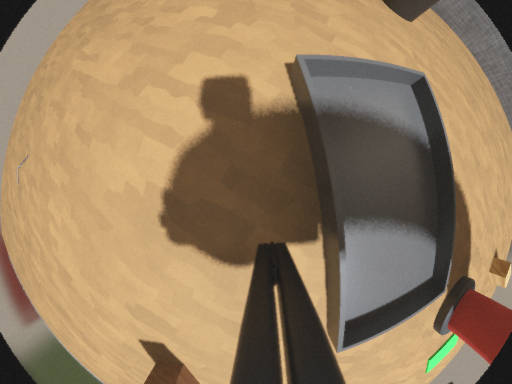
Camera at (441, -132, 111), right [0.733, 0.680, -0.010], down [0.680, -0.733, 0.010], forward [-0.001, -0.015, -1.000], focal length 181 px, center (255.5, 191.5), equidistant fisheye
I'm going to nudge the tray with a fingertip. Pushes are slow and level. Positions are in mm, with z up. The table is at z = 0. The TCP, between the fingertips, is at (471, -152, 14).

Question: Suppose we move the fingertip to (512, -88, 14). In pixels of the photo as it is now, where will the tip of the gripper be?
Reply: (384, 215)

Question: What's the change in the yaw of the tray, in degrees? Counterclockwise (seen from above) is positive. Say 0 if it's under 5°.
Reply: 0

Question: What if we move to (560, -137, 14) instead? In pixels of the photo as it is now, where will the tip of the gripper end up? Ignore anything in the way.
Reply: (370, 304)
